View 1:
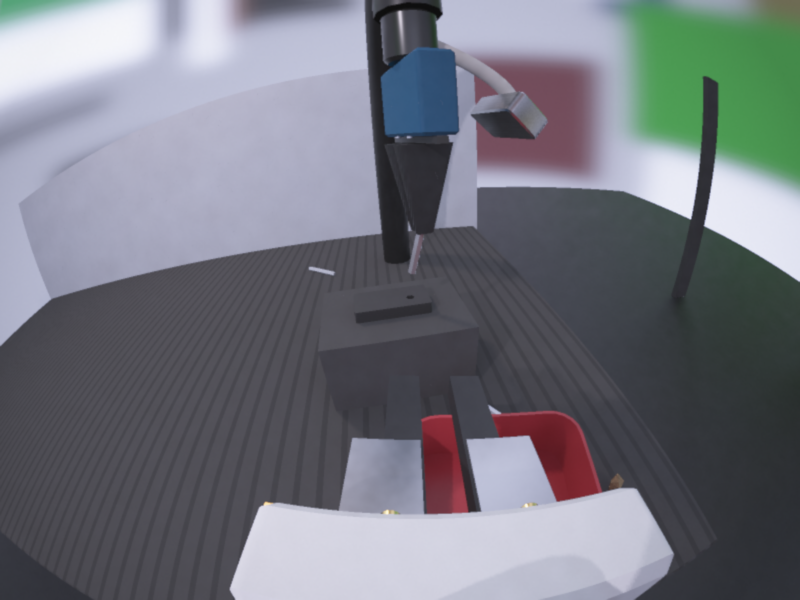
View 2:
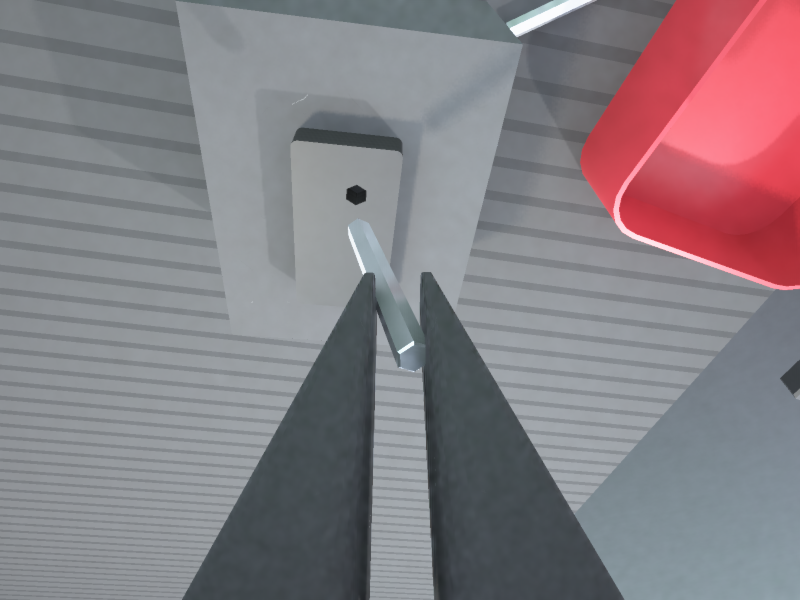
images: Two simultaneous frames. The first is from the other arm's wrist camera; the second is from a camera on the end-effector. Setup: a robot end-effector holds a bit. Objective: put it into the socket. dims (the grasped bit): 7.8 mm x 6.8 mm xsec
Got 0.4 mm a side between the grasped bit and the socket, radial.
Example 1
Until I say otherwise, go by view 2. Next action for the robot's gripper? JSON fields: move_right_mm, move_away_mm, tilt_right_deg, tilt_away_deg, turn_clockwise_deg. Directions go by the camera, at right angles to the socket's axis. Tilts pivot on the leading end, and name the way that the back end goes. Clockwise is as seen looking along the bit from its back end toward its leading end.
{"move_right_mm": -2.1, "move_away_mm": 3.0, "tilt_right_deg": -11, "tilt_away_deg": 12, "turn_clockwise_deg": 7}
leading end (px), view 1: [411, 272]
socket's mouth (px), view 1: [410, 297]
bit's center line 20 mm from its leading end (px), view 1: [415, 254]
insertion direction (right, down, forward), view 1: [0.07, 0.86, 0.51]
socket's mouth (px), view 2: [356, 195]
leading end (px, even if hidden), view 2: [358, 229]
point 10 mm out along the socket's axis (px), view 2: [354, 208]
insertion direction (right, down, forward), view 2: [-0.01, -0.65, 0.76]
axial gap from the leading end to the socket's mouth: 28 mm
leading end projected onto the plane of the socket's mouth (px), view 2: [362, 188]
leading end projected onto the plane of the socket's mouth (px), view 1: [413, 297]
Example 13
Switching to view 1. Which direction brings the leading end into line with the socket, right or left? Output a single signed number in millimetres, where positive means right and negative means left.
-3
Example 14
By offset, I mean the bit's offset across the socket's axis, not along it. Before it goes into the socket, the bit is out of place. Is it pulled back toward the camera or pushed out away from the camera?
Pulled back
